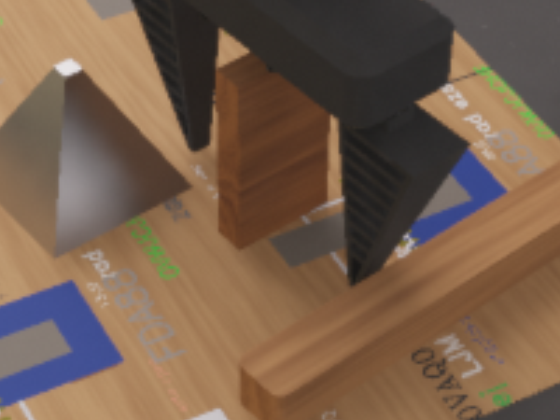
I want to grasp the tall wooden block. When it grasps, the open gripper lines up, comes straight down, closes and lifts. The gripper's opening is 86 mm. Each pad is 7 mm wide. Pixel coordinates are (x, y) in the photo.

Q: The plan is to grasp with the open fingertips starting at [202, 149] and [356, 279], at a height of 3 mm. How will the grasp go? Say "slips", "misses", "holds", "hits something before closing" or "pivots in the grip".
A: holds
